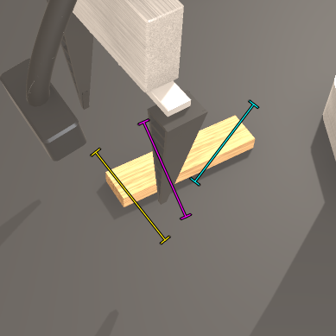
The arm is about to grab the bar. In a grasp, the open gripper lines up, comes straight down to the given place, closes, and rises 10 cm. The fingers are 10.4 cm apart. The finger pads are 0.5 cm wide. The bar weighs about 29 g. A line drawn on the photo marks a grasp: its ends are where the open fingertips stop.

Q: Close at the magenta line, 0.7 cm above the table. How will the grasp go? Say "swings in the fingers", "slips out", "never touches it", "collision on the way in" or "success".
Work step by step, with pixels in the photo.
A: Open fingertips: [143, 122] and [185, 216]
Way in: clear.
The fingers overlap it by 0.5 cm from their tips.
Width at the pads: 3.1 cm
Once gripped, the pads press on it about 10° from head-on.
Weight: about 29 g
Center of mass: [181, 159], 1.8 cm horizontally from the middle of where it's gripped
The pads can hold that.
Answer: success
